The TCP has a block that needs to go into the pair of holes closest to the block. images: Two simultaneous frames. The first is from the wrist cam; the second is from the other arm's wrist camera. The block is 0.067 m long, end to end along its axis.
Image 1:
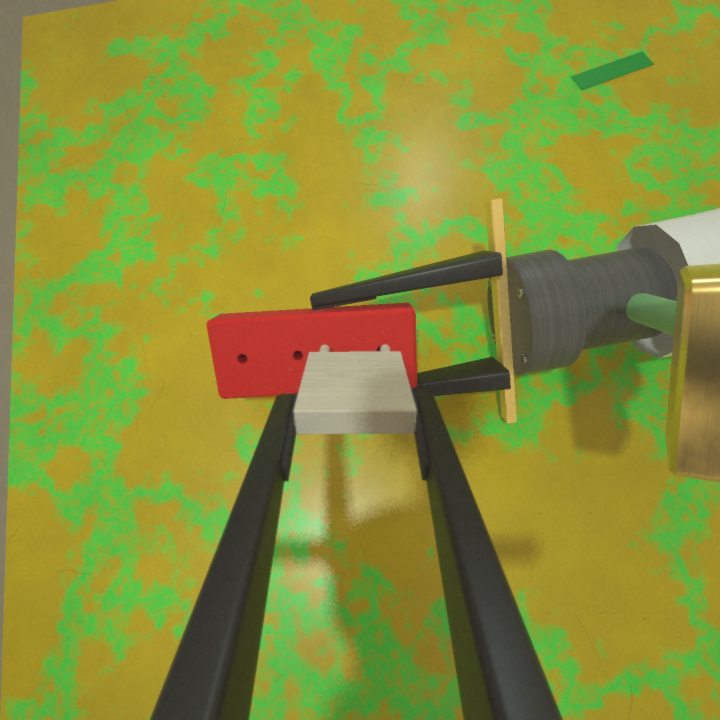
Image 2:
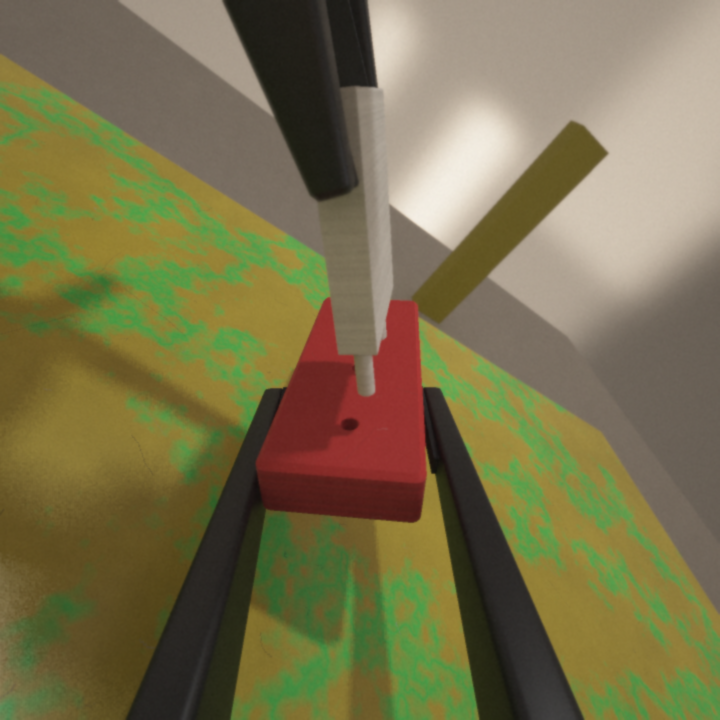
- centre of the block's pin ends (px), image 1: (354, 348)
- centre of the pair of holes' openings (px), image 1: (353, 352)
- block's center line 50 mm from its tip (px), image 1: (355, 398)
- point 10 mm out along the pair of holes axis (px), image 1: (353, 358)
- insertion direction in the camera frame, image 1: [0.00, -0.30, 0.95]
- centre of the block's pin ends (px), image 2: (373, 362)
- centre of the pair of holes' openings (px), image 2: (354, 392)
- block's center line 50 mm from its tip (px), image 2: (358, 179)
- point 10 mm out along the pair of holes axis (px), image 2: (355, 366)
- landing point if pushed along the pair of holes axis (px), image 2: (372, 396)
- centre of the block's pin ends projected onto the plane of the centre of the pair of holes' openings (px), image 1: (355, 341)
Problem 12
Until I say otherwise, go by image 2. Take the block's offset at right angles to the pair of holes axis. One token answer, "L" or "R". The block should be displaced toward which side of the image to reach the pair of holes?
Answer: L
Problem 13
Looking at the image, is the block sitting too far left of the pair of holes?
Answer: No
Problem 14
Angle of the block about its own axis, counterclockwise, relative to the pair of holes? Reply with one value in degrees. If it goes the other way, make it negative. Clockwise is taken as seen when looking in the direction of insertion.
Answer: -4
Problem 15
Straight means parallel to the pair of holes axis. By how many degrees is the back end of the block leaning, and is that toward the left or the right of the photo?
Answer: 6°, toward the left.
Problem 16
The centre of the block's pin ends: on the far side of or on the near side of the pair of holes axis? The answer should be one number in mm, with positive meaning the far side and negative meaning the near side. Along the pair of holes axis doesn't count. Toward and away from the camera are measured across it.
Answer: -2
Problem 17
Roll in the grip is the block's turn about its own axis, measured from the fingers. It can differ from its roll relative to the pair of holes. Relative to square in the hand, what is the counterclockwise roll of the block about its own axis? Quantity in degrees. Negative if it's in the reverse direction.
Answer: 0
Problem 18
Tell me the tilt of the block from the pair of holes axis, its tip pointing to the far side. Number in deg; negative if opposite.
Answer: 0
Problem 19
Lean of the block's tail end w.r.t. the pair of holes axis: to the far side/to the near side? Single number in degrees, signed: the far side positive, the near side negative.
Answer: 0
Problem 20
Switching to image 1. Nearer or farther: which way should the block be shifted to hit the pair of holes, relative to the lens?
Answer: Farther
